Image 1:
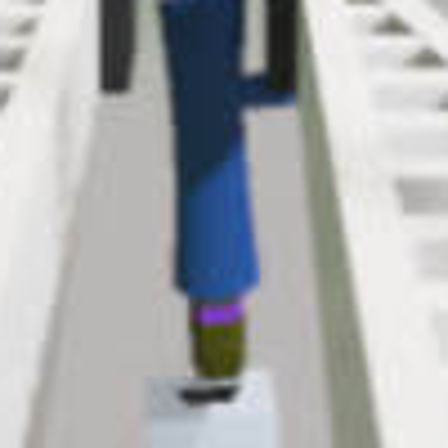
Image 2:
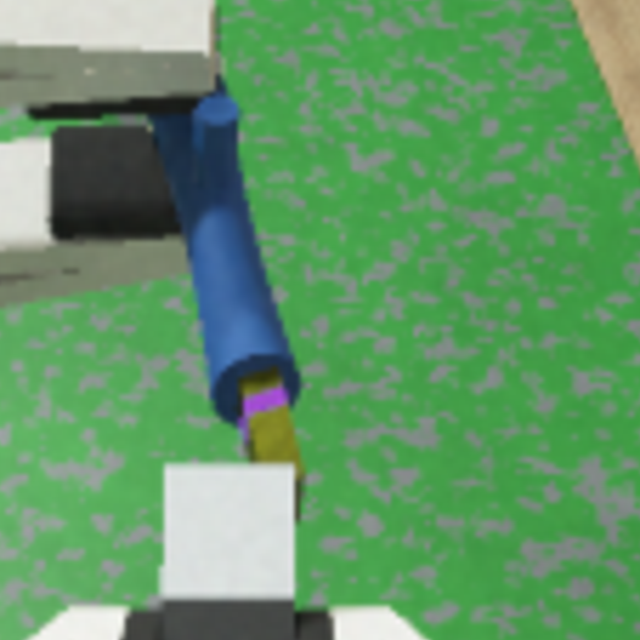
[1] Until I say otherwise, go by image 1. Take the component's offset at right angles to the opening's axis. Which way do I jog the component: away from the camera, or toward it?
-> toward

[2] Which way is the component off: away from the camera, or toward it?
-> away

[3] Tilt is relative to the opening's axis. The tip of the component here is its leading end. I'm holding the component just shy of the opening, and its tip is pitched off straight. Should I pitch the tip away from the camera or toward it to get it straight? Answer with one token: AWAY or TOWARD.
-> TOWARD

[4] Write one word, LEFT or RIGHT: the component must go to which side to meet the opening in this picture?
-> LEFT

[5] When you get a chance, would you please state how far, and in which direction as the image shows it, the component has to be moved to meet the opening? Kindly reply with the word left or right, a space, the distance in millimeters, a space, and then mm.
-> left 1 mm

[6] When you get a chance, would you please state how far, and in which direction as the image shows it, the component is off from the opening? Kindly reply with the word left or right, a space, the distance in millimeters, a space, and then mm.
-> right 1 mm
